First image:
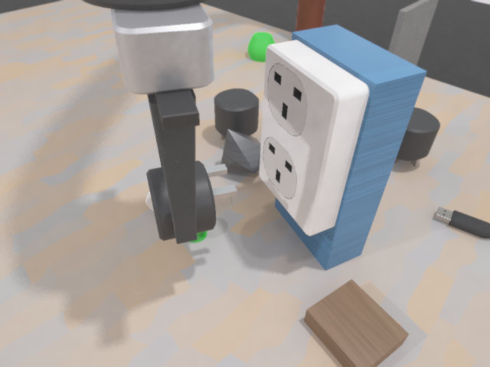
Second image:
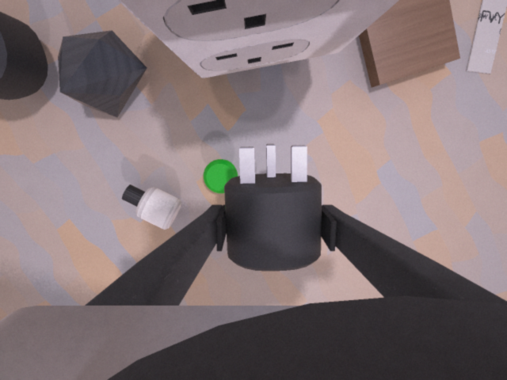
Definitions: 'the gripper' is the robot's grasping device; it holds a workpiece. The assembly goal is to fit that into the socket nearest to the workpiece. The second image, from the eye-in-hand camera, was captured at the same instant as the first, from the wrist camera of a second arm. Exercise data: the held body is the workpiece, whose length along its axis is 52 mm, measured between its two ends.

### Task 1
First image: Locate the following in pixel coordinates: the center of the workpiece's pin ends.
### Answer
[231, 189]
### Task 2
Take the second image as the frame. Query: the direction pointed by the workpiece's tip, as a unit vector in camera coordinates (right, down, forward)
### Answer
[-0.03, -0.98, -0.19]
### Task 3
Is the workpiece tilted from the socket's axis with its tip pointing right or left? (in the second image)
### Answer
Right
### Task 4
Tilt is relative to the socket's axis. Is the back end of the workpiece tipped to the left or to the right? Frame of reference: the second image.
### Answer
left
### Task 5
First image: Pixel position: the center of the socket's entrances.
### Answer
[278, 168]
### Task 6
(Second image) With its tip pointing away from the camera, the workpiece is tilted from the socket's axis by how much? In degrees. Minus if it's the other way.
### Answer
0
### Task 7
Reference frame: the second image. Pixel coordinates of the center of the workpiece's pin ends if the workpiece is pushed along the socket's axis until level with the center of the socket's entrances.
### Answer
[257, 58]
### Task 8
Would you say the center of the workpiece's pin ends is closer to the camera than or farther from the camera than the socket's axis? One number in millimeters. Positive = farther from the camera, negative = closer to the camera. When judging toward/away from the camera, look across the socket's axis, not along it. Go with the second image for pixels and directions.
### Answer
+4.8
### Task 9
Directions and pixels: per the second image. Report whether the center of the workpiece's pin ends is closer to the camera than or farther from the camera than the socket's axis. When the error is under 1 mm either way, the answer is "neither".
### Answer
Farther
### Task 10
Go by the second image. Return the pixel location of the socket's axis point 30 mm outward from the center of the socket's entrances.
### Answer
[266, 129]
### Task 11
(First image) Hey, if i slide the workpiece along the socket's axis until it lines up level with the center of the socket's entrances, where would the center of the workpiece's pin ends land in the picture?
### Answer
[279, 174]
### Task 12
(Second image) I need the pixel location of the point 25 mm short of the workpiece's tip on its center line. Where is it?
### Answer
[272, 198]
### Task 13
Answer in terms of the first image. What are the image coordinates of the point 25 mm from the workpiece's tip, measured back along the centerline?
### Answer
[194, 197]
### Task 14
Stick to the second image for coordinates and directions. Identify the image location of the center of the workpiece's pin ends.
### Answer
[271, 144]
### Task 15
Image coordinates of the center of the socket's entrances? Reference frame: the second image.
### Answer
[254, 56]
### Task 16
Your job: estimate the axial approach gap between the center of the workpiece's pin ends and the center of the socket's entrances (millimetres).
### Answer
37.4
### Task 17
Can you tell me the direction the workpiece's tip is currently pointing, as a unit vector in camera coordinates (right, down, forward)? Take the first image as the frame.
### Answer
[0.95, -0.19, 0.25]
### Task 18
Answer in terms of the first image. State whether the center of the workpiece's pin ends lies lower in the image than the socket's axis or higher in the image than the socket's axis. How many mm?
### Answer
4.2 mm lower
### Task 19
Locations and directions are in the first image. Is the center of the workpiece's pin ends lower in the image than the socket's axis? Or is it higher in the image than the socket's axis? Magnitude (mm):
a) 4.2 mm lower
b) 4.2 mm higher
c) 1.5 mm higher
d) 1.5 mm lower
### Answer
a
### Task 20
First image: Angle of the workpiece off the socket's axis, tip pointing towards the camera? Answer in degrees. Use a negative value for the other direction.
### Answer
+6
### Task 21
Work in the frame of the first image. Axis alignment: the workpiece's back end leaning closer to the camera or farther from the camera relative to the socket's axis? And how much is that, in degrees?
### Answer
6 degrees farther
